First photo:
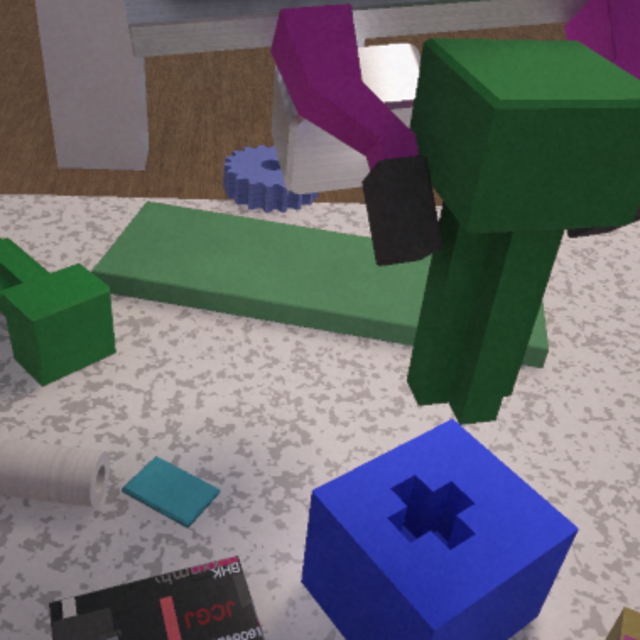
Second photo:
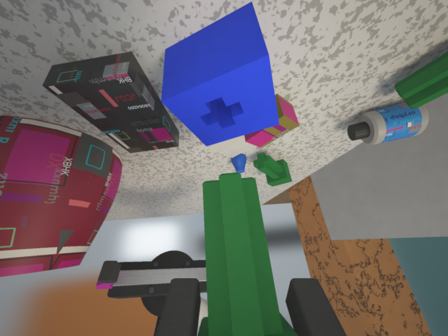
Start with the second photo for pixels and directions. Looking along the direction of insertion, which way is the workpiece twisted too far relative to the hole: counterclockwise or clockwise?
clockwise
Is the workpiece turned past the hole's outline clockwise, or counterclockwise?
clockwise
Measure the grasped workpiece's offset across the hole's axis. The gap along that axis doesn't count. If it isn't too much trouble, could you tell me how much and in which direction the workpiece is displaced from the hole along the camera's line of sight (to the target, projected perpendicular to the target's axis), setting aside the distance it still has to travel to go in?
1.8 mm toward the camera
